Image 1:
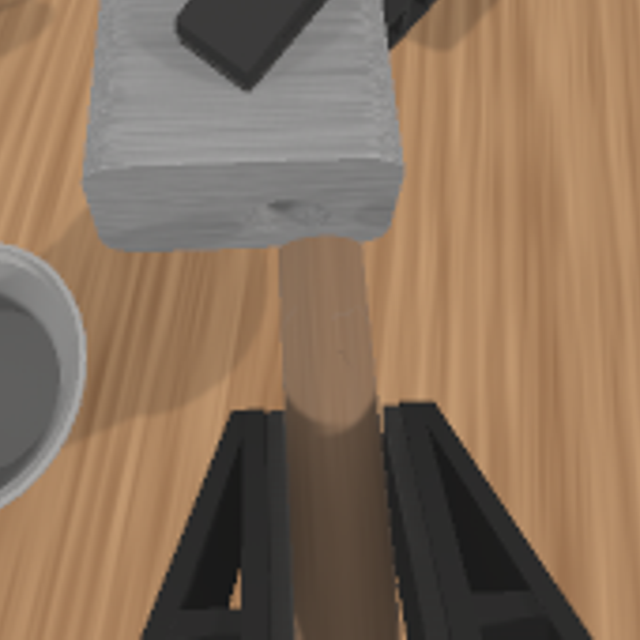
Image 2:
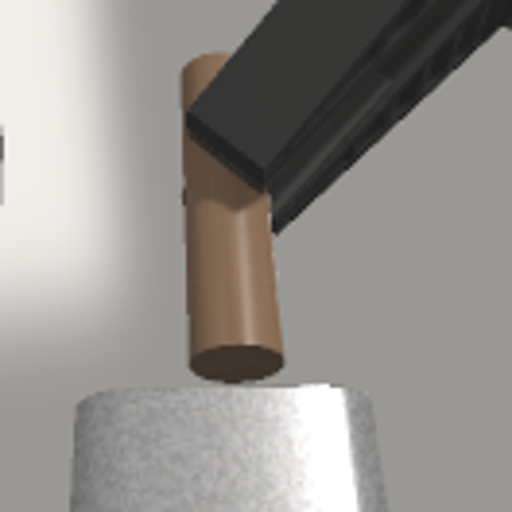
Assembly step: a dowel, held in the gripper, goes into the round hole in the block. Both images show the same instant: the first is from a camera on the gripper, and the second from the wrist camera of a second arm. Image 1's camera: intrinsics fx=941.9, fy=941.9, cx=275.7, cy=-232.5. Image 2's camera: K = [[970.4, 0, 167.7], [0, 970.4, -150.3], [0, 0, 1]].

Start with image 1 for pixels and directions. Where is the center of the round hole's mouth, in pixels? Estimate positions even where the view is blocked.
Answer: (289, 217)

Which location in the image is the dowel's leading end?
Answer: (320, 250)

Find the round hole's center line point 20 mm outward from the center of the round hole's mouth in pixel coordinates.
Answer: (298, 406)

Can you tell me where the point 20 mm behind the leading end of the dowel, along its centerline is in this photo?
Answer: (334, 460)

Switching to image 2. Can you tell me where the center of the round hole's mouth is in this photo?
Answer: (188, 438)

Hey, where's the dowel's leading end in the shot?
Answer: (236, 364)

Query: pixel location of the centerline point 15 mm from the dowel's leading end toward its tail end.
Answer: (228, 226)

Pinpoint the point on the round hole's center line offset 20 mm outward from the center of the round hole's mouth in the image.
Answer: (183, 246)

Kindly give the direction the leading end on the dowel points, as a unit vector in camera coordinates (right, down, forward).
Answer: [0.01, 0.66, -0.75]

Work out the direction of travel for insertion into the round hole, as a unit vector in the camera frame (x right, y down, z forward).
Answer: [0.01, 0.66, -0.75]

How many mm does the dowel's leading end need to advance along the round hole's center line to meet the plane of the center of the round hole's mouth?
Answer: 5.7 mm

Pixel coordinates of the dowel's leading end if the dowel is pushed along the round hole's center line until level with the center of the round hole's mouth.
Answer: (240, 425)

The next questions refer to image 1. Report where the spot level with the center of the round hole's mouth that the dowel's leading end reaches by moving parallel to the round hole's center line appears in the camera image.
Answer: (316, 200)

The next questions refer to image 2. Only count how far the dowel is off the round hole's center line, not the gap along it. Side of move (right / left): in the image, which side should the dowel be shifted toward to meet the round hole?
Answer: Left

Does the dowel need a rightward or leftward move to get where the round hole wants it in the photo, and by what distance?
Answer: Leftward, 5.2 mm

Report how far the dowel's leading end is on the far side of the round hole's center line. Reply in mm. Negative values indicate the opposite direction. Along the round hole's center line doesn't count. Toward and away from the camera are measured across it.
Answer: -3.0

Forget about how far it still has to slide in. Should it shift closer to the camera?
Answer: No

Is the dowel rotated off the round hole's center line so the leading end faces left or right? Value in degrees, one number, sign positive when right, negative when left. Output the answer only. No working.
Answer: 0
